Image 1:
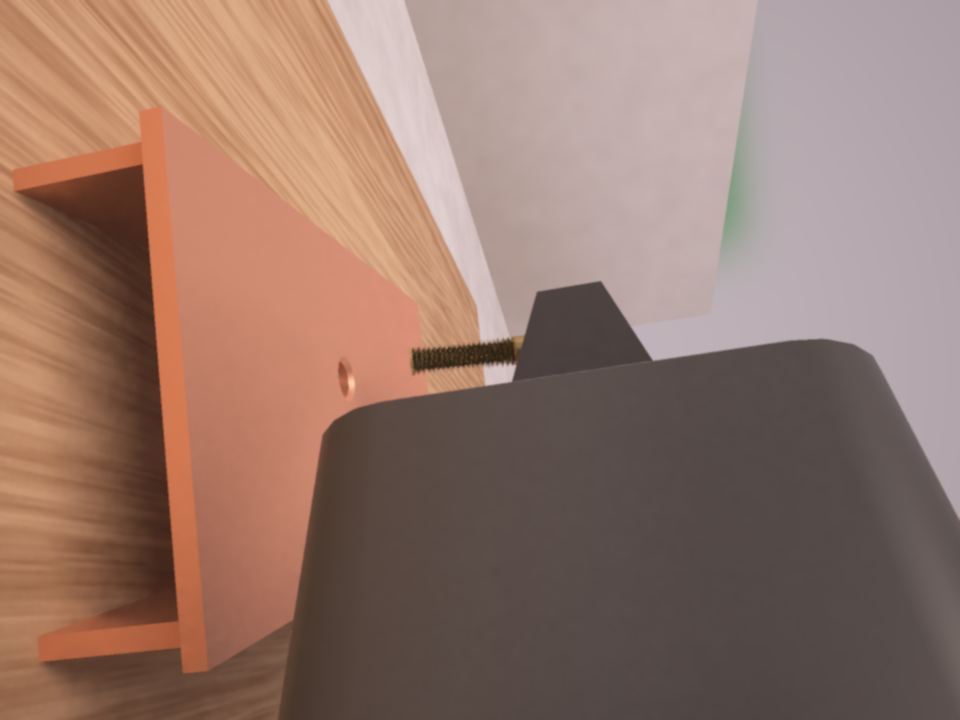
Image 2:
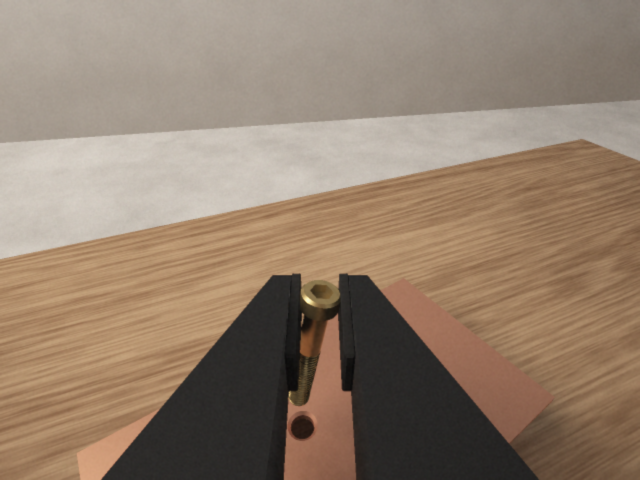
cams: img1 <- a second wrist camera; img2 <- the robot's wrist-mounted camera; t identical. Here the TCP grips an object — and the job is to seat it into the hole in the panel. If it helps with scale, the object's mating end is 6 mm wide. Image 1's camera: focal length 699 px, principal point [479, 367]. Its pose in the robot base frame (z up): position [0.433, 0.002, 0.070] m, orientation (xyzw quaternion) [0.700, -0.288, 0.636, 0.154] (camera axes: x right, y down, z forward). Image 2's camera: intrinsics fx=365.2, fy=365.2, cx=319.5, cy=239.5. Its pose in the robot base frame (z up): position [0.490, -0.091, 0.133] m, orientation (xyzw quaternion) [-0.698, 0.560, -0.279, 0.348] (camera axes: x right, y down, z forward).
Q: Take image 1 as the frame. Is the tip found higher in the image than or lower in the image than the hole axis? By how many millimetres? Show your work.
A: Tip at [410, 361], hole at [346, 379]
Gap along the axis ≈ 13.2 mm
Pushed straight in, it lands at [346, 371]
Its miss has a component of 7.7 px toward the top of the picture
Scale that way ≈ 5.08 px/mm
Offset = 7.7 / 5.08 = 1.5 mm
=> Higher, 1.5 mm
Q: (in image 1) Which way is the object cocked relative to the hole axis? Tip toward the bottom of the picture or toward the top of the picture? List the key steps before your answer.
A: Tip at [410, 361]
20 mm back along its center line: [512, 351]
If it were straight, that would be at [512, 345]
The difference has a component of 5.8 px toward the bottom of the picture
At about 5.19 px/mm, that's 5.8 / 5.19 = 1.1 mm
Its tail end leans asin(1.1 / 20) = 3° that way, so its tip points toward the top of the picture
=> Up
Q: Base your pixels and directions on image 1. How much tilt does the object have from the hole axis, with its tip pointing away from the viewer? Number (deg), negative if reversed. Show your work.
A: If it were straight, the object would be seen about 76° from end-on
It's seen about 86° from end-on
Its tail end leans 86 - 76 = 10° away from the viewer, so its tip points toward the viewer
=> -10
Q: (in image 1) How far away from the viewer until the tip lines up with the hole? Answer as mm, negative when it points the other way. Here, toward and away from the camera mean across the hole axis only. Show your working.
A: Image 1: tip at [410, 361], hole at [346, 379]
Image 2: tip at [298, 397], hole at [302, 425]
Let g be the gap along the axis, d the offset away from image 1's camera, and s the offset downward in image 1
s ≈ -1.5 mm
In image 1 it looks 12.6 mm out along the axis: 0.95 g + 0.33 d = 12.6
In image 2 it looks -0.7 mm across the axis (right is positive): 0.8 d + 0.6 s = -0.7
Solving: g = 13.2 mm, d = 0.2 mm
=> -0.2
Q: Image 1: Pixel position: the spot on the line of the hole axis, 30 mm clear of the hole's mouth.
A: [496, 355]
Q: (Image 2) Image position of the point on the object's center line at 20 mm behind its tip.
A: [309, 348]
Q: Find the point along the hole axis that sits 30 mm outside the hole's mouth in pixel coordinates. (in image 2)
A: [299, 365]
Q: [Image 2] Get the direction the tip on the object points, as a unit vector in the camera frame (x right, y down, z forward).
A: [-0.16, 0.83, 0.53]
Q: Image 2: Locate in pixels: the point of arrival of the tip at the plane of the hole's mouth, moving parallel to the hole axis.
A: [300, 420]
